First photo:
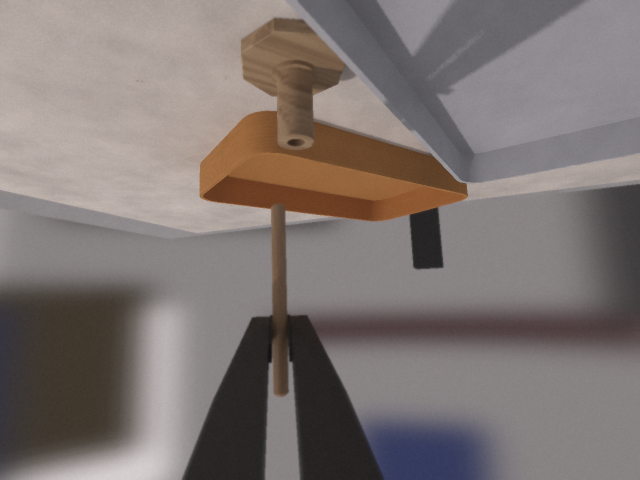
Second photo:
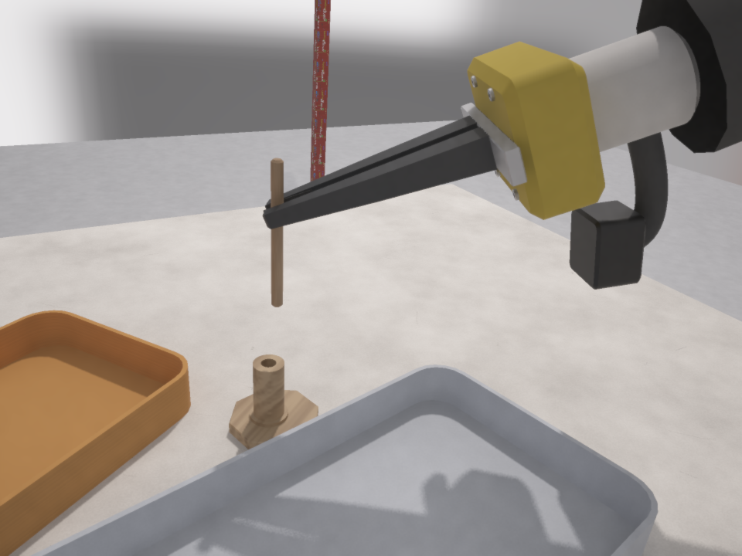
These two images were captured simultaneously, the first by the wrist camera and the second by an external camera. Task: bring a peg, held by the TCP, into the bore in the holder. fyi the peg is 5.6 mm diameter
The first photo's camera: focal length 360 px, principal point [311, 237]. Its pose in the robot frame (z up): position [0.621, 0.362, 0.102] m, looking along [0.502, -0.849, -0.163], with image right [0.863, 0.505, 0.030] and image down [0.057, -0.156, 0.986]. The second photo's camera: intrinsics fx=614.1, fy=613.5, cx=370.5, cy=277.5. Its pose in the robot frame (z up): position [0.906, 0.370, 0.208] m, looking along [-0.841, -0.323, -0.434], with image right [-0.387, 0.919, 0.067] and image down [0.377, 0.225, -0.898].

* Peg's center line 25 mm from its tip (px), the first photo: [279, 267]

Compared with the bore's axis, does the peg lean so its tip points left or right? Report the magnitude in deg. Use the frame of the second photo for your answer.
0 degrees

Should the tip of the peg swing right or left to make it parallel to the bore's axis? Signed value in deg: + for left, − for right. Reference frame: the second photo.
0

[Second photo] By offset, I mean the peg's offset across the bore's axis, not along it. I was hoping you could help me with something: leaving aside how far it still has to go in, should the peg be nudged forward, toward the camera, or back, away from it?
forward

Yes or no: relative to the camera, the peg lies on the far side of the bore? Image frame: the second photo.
Yes
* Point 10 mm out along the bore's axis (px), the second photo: [268, 345]
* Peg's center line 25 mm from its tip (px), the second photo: [277, 258]
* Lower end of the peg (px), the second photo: [277, 305]

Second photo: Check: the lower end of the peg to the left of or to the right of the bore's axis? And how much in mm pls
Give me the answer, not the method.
4.1 mm right

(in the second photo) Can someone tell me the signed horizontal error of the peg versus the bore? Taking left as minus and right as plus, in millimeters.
+4.1 mm
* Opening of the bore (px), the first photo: [296, 142]
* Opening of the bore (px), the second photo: [268, 363]
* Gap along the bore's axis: 27.6 mm
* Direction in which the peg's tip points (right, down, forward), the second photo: [-0.07, 0.90, 0.43]
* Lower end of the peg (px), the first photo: [278, 204]
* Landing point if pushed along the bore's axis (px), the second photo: [277, 354]
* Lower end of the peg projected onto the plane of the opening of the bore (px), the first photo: [277, 139]
